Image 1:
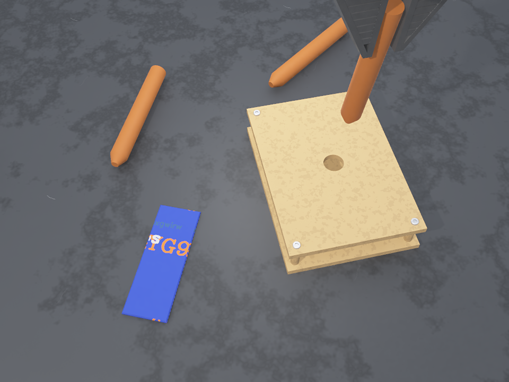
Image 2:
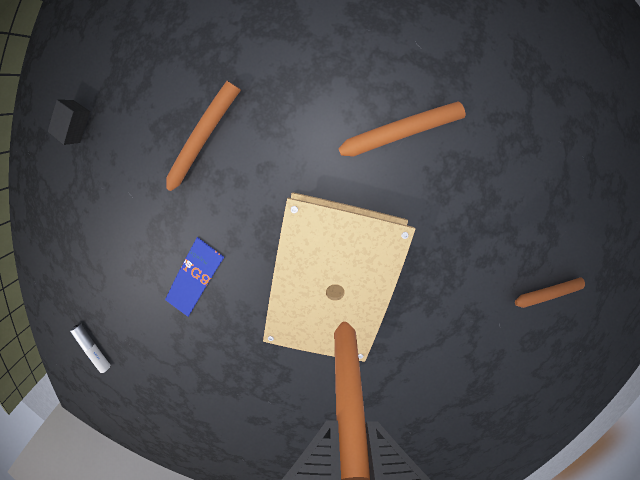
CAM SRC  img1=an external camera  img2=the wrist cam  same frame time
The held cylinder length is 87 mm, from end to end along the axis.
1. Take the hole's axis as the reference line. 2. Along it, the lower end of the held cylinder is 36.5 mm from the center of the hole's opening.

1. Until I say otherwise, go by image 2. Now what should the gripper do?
Swing the held cylinder's back end 7° toward the viewer, pivoting on its tip. Shift the held cylinder 5.2 mm to the left. Then push it straight in.
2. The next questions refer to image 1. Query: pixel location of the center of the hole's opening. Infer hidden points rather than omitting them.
(333, 162)
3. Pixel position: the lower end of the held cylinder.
(348, 120)
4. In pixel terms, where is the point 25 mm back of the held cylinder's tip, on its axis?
(358, 92)
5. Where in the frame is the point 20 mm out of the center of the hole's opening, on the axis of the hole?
(337, 142)
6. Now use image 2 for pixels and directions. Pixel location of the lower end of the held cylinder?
(344, 324)
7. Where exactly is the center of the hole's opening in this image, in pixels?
(335, 292)
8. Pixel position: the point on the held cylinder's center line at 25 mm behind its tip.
(346, 359)
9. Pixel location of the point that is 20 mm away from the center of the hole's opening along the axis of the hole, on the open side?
(335, 308)
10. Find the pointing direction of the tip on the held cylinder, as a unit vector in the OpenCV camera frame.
[0.02, -0.46, 0.89]
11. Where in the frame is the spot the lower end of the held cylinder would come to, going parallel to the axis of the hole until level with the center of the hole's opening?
(342, 292)
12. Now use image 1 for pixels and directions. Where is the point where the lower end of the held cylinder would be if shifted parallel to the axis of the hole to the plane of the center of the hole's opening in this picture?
(340, 159)
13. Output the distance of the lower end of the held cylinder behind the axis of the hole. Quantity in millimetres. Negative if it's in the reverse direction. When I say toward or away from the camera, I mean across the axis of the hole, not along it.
3.4
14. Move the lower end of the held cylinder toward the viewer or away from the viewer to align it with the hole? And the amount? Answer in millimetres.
3.4 mm toward
